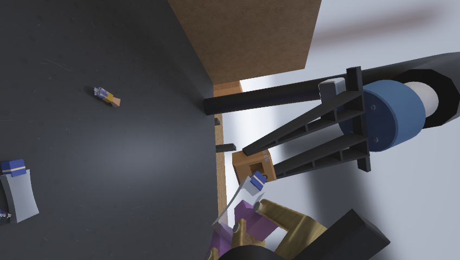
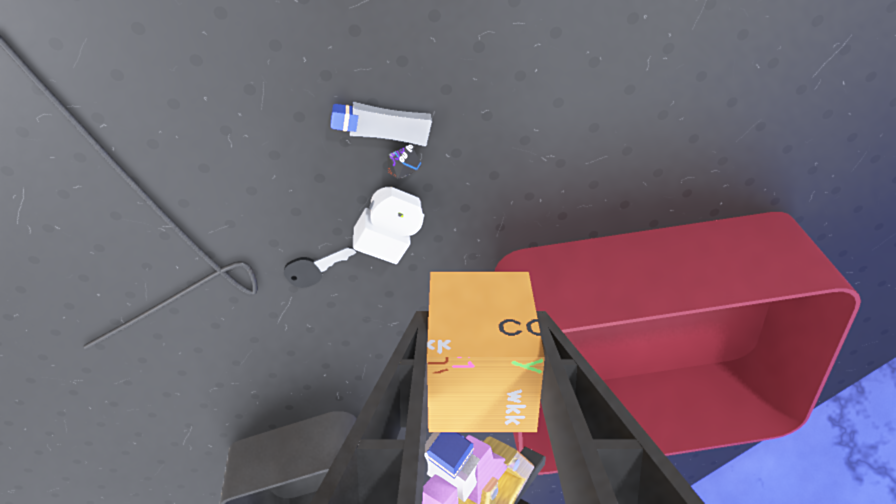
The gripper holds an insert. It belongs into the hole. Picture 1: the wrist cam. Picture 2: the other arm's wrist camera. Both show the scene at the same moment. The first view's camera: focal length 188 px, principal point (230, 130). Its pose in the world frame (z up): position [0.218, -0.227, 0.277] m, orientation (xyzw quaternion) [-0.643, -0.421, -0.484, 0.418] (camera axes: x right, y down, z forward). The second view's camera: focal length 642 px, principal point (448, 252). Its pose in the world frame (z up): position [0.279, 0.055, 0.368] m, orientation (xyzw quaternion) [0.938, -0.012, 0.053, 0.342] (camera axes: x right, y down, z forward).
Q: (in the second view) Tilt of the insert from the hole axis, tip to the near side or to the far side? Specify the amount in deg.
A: near side, 29°

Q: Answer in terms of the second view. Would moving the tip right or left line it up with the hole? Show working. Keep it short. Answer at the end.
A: Tip at (450, 446), hole at (467, 395)
Gap along the axis ≈ 20.6 mm
Pushed straight in, it lands at (450, 393)
Its miss has a component of 17.4 px left
Scale that way ≈ 3.82 px/mm
Offset = 17.4 / 3.82 = 4.6 mm
So: right

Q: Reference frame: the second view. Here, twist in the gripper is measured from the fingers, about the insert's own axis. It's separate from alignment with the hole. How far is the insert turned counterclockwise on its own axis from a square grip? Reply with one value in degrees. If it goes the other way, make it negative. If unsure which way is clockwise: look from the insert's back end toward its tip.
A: -3

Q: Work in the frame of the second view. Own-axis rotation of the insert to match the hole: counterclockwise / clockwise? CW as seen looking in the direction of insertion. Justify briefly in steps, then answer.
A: Across its tip, its midline runs from (438, 438) to (462, 455)
Matched to the hole, that would run from (435, 447) to (465, 446)
So it's rolled about 36° counterclockwise
So: clockwise

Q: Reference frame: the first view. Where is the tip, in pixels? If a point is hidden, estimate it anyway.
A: (258, 177)

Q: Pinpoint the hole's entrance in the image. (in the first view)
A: (256, 169)

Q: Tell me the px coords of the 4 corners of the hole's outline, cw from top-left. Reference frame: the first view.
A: (249, 165), (261, 162), (264, 173), (252, 176)

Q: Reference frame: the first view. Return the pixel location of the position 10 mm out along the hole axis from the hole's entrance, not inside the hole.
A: (258, 175)

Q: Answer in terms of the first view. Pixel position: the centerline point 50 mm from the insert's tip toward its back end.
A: (226, 232)

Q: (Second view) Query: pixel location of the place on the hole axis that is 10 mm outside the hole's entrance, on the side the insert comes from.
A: (467, 422)

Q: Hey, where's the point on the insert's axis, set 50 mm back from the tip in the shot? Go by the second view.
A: (452, 477)

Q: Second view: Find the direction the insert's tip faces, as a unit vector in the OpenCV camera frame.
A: [-0.02, -0.48, -0.88]

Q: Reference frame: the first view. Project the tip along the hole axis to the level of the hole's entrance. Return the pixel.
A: (254, 164)

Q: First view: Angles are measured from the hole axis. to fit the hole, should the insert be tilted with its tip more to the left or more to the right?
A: left

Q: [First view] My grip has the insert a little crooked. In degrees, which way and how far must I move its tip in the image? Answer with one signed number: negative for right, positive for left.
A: 29°
